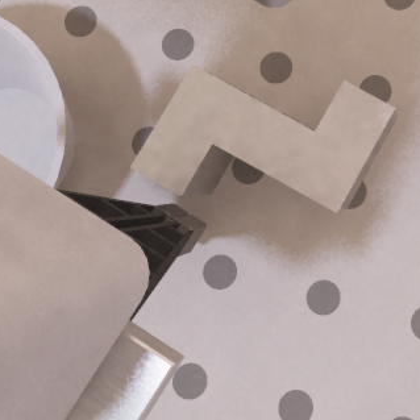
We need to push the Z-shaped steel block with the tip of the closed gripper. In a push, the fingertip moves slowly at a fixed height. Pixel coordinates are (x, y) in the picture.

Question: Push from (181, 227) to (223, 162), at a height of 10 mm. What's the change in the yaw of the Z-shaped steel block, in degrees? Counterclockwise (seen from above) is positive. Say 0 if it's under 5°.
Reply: -13
